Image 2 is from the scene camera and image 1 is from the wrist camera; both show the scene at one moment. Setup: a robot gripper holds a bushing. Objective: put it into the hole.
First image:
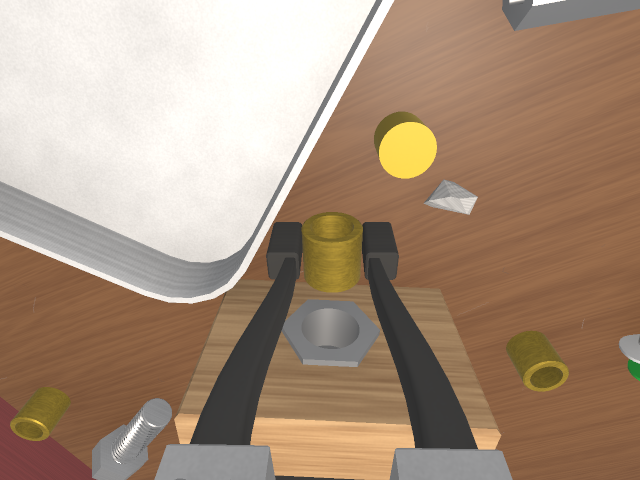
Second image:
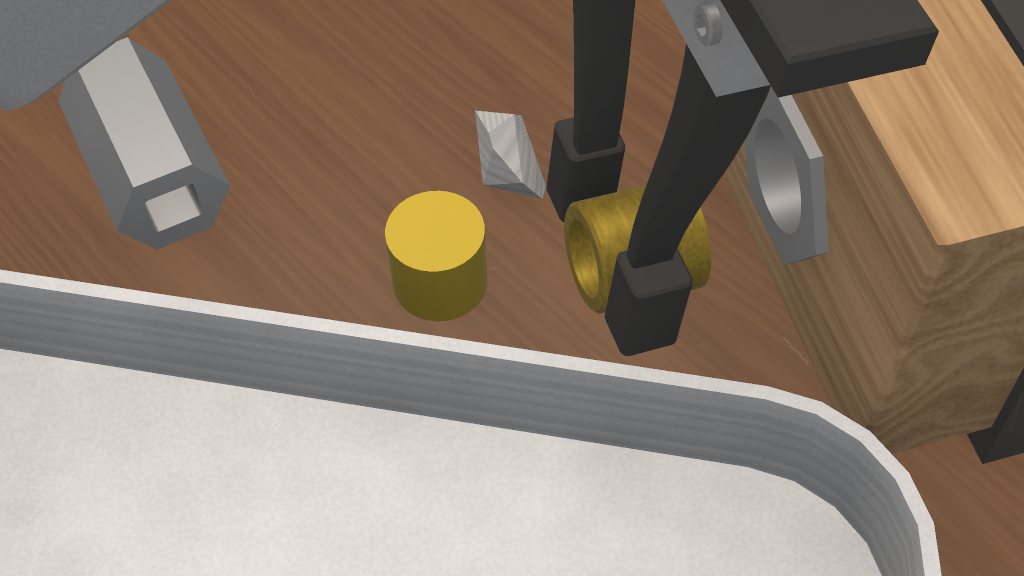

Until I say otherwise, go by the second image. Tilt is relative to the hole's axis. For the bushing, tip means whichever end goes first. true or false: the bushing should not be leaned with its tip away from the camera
true
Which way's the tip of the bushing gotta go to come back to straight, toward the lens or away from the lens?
Toward
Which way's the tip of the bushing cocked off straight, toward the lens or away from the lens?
Away
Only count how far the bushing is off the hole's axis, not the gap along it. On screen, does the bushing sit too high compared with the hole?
No
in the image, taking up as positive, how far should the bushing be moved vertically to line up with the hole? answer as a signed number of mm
+5.8 mm
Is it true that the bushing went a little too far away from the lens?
Yes
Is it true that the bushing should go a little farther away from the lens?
No
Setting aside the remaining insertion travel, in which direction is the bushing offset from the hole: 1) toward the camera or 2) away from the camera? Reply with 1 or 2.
2
